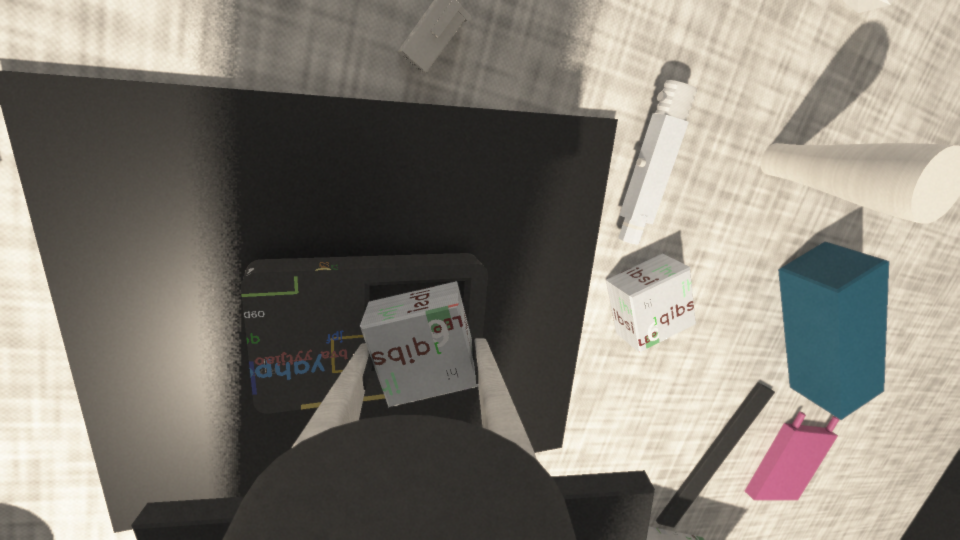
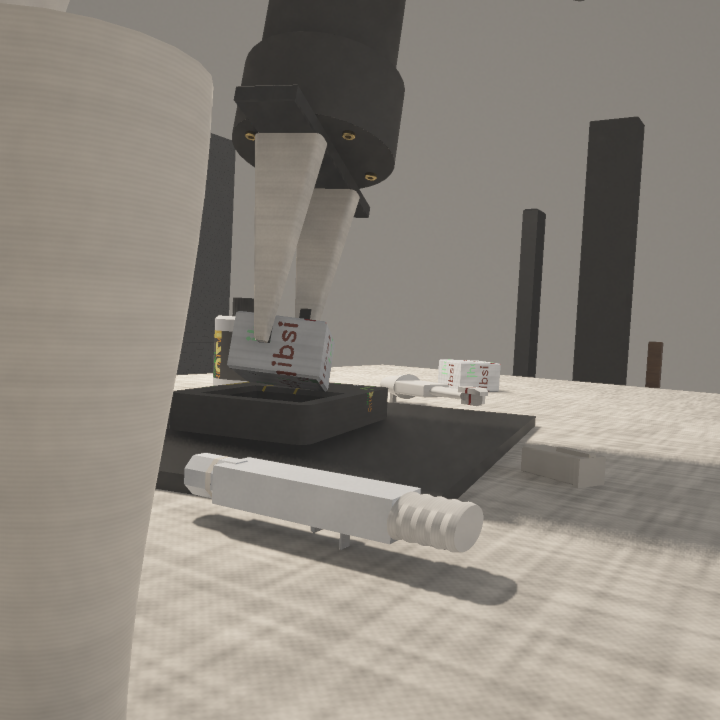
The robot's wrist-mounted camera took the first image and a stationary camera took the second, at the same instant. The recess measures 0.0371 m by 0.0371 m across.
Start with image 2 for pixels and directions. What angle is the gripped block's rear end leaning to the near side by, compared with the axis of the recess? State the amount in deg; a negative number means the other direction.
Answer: -13

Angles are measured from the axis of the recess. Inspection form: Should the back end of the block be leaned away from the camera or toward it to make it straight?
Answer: The back end should be leaned 13° toward the camera.

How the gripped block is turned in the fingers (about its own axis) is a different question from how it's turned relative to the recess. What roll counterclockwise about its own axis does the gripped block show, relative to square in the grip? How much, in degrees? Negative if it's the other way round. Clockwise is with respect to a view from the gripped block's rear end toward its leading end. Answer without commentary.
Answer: 12

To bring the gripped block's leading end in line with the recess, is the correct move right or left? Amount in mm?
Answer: left, 1 mm

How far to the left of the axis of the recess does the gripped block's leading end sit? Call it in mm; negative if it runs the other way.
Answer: -1

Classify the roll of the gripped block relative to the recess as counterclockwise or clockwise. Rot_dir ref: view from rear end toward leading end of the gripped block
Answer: counterclockwise

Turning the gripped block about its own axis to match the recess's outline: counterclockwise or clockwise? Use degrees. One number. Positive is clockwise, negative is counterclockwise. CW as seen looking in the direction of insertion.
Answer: 17

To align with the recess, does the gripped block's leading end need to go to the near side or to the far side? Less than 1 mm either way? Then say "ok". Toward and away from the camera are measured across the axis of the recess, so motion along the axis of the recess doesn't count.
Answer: far side

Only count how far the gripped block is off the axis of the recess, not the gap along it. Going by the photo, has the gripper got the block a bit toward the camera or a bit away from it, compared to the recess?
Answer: A bit toward the camera, 2 mm.

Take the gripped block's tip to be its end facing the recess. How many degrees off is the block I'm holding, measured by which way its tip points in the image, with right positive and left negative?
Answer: -6°

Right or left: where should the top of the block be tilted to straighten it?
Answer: left
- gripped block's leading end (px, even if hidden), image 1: (424, 329)
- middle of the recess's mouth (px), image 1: (418, 328)
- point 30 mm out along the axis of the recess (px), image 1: (435, 369)
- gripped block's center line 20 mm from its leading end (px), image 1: (422, 356)
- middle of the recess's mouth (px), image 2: (276, 393)
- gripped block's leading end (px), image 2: (279, 380)
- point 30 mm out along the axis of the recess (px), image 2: (279, 314)
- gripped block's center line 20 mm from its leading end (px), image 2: (288, 329)
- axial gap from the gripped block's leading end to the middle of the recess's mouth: 5 mm
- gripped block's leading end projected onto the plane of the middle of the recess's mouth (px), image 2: (279, 393)
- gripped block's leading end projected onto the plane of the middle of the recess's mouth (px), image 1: (421, 323)
